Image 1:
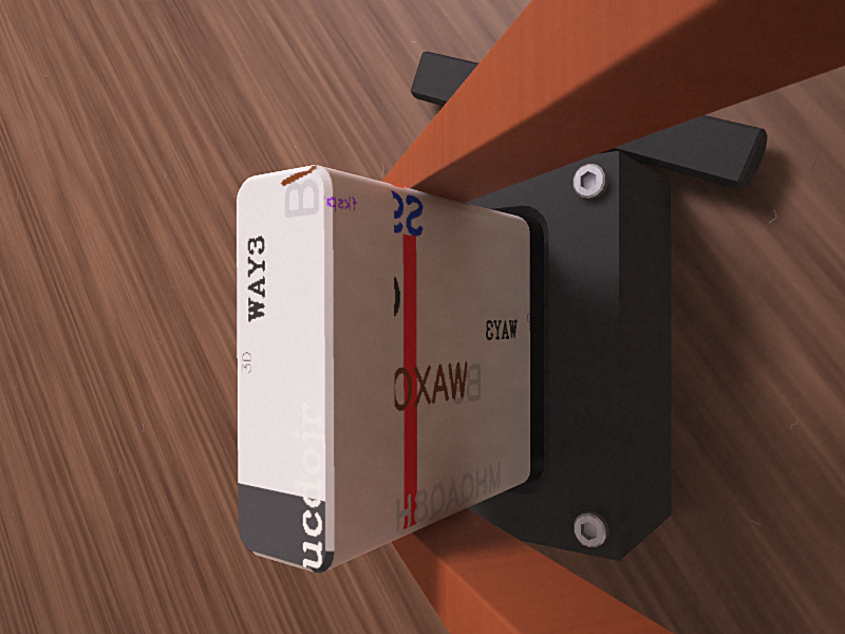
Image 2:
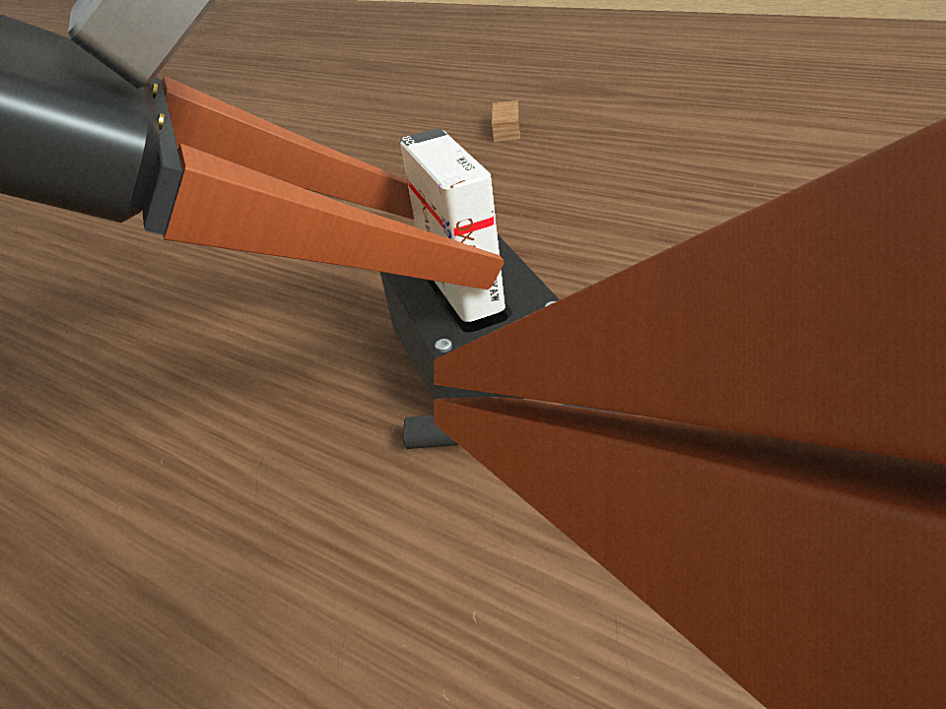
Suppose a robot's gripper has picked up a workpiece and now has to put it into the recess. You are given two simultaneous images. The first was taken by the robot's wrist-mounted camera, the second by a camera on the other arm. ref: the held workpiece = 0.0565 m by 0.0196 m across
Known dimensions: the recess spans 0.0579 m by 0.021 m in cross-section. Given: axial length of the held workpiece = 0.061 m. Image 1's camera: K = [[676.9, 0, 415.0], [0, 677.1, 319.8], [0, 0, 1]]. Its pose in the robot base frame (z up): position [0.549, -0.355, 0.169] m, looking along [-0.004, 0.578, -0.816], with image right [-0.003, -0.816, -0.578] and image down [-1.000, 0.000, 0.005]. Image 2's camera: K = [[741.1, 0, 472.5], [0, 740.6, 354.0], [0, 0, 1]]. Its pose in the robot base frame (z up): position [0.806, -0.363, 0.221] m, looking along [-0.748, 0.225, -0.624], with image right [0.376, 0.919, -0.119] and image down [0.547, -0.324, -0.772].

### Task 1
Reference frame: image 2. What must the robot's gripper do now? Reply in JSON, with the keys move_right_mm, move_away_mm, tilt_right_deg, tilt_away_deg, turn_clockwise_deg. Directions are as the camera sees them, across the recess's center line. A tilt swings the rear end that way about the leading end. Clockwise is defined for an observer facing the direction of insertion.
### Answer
{"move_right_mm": 0.0, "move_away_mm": 0.1, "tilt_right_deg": 0, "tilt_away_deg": 0, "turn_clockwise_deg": 0}

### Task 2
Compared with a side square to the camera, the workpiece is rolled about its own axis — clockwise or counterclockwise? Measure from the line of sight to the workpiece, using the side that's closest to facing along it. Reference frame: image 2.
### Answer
counterclockwise
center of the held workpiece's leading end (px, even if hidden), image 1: (490, 349)
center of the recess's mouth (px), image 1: (495, 349)
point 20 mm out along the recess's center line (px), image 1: (446, 353)
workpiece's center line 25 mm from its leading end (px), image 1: (424, 355)
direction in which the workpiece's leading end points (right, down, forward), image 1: [0.58, -0.01, 0.81]
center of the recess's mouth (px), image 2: (462, 290)
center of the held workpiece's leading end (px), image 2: (461, 285)
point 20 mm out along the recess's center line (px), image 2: (456, 251)
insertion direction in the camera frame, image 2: [0.12, 0.77, 0.62]
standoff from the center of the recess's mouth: 2.5 mm
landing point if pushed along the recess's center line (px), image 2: (462, 290)
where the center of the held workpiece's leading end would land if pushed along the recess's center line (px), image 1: (496, 349)

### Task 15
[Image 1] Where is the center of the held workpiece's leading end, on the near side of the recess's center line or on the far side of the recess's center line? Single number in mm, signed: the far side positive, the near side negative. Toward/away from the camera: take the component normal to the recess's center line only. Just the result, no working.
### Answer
-0.1

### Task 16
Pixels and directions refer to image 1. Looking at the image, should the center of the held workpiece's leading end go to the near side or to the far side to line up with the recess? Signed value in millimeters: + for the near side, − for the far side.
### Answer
-0.1
